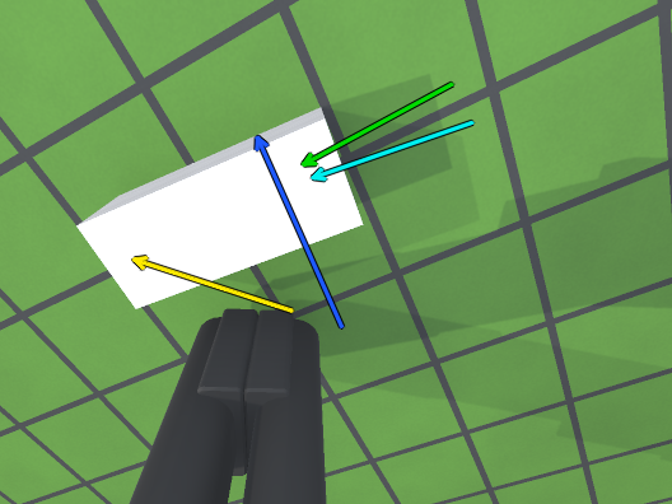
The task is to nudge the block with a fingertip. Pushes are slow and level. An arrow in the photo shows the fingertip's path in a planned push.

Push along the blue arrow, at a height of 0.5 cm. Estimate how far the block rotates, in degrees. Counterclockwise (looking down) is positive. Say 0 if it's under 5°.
59
